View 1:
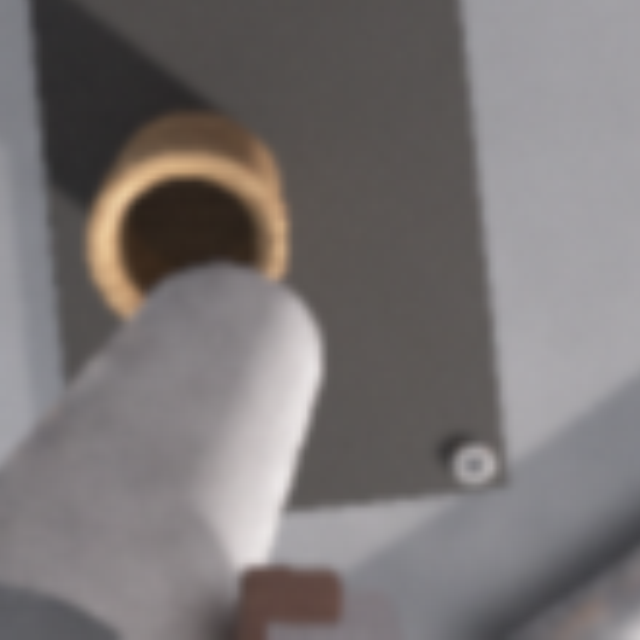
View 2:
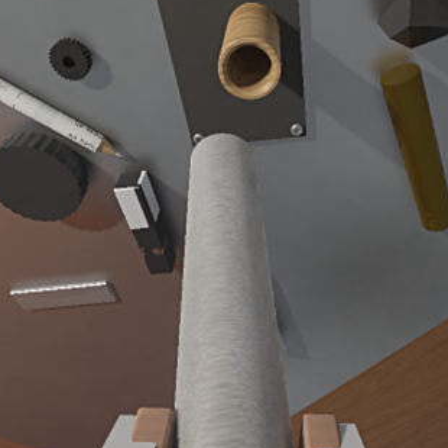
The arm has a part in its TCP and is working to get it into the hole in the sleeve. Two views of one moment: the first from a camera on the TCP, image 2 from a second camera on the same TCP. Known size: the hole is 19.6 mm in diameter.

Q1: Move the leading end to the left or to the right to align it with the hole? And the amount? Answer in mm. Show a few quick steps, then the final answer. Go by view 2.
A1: Leading end at (223, 162), hole at (249, 70)
Gap along the axis ≈ 71.0 mm
Pushed straight in, it lands at (236, 71)
Its miss has a component of 12.8 px to the left
Scale that way ≈ 2.39 px/mm
Offset = 12.8 / 2.39 = 5.4 mm
Final answer: Right, 5.4 mm

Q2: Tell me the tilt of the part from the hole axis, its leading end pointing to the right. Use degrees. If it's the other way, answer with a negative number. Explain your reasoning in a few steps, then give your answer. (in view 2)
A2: Leading end at (223, 162)
50 mm back along its center line: (227, 289)
If it were straight, that would be at (204, 288)
The difference has a component of 23.4 px to the right
At about 4.73 px/mm, that's 23.4 / 4.73 = 4.9 mm
Its back end leans asin(4.9 / 50) = 6° that way, so its leading end points to the left
Final answer: -6

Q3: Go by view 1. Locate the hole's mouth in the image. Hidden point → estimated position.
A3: (185, 244)

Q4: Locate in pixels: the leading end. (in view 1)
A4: (222, 357)

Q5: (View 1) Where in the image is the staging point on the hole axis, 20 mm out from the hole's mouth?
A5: (181, 270)

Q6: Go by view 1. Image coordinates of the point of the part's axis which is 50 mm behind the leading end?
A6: (147, 492)

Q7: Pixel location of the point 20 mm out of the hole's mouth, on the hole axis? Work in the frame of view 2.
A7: (247, 90)

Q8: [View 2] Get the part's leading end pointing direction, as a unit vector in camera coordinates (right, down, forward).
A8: [-0.09, -0.64, 0.76]

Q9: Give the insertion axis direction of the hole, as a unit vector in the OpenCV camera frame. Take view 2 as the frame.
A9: [0.01, -0.64, 0.77]

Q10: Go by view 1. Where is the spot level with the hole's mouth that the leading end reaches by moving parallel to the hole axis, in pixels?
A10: (227, 242)
